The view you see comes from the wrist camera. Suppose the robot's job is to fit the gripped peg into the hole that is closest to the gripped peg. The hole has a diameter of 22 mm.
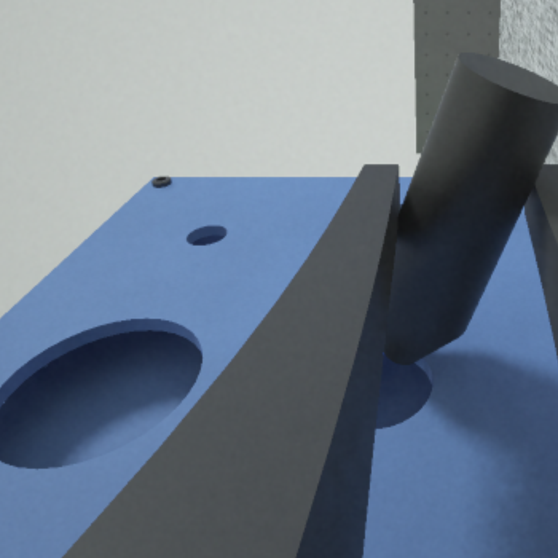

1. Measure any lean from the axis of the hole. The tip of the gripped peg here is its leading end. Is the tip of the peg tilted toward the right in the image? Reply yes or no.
no
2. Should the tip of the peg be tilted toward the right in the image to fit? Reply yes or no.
yes
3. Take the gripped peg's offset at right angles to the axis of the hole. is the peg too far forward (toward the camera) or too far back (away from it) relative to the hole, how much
too far back, 5.2 mm
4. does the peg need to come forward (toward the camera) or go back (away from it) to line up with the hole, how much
forward, 5.2 mm
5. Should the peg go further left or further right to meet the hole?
left
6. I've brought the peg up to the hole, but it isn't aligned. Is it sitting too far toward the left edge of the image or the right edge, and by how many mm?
The right edge, 5.0 mm
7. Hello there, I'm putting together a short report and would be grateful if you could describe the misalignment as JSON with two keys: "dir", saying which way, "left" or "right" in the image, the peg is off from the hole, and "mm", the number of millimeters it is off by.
{"dir": "right", "mm": 5.0}
